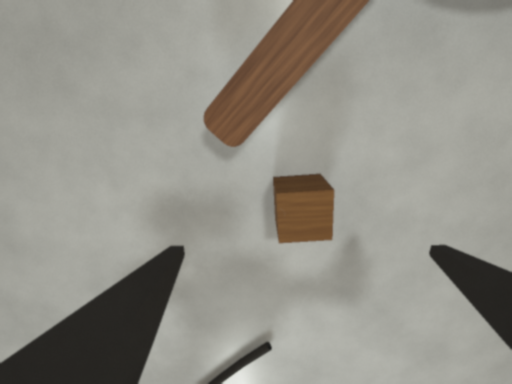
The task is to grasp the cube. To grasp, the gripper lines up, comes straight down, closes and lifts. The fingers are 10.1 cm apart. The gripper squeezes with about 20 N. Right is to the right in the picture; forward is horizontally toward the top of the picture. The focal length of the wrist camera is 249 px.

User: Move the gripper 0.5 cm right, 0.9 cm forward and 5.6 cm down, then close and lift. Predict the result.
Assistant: It's held firmly, and lifts cleanly.

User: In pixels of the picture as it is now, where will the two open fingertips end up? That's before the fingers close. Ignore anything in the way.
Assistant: [215, 185] and [381, 184]

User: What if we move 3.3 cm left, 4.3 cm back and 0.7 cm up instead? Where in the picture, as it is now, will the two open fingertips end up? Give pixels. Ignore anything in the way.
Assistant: [114, 341] and [341, 340]

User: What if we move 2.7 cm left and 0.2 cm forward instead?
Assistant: [117, 246] and [363, 245]
